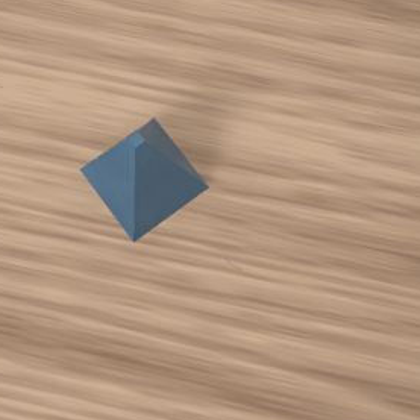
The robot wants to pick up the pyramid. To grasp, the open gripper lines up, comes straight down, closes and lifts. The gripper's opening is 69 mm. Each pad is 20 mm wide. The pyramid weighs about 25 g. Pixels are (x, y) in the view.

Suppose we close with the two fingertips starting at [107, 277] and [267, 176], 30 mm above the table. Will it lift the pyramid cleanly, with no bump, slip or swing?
No
